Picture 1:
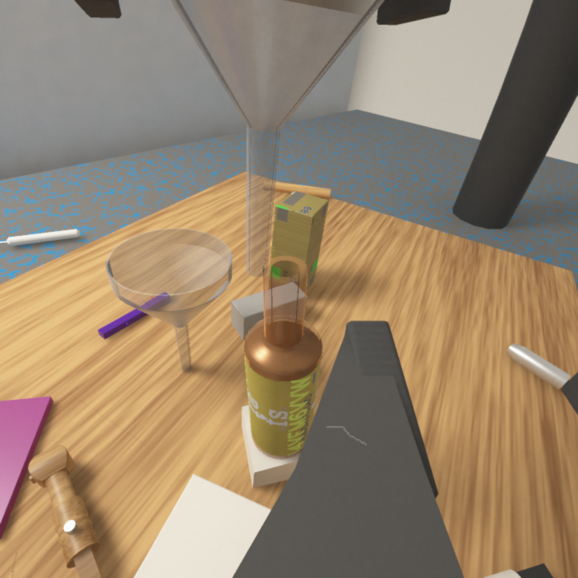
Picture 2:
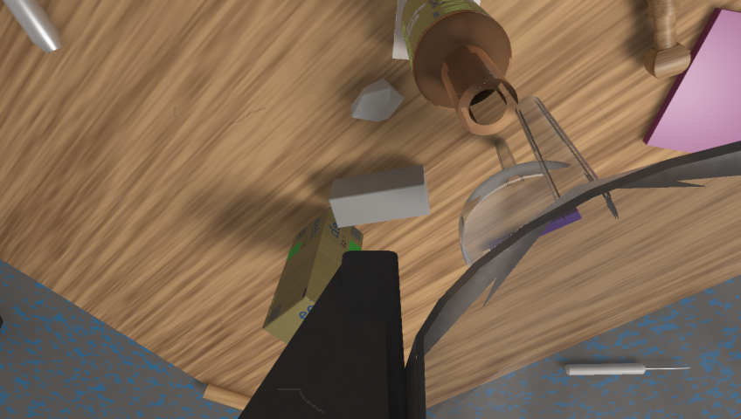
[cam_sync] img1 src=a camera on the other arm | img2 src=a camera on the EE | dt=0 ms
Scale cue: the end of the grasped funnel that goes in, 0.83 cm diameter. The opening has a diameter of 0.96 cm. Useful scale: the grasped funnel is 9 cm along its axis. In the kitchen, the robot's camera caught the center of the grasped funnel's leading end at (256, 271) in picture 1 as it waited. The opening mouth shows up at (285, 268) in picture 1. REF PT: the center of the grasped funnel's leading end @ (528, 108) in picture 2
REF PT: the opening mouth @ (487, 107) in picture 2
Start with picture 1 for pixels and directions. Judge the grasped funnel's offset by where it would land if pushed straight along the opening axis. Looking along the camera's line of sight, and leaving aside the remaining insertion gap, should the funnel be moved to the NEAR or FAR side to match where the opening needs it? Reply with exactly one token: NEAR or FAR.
FAR
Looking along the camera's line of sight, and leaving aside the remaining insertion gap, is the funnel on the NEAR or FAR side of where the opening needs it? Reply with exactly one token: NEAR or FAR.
NEAR
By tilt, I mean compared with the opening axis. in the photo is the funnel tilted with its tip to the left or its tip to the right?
left
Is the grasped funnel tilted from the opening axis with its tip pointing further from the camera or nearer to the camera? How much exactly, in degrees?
nearer, 1.5°
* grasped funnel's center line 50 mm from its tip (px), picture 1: (265, 95)
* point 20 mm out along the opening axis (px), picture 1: (286, 214)
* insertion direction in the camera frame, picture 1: [-0.03, 0.77, 0.64]
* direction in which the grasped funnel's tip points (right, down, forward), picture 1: [-0.10, 0.78, 0.61]
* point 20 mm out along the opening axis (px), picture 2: (508, 142)
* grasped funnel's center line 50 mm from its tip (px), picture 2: (598, 228)
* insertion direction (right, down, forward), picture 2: [0.00, -0.56, 0.83]
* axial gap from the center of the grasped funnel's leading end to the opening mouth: 1.4 mm
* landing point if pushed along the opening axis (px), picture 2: (527, 106)
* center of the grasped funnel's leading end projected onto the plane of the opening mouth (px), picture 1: (256, 274)
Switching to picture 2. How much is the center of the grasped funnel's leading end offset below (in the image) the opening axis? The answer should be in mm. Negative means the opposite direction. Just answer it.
-0.4
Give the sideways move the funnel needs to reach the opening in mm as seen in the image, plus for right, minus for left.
-9.9 mm
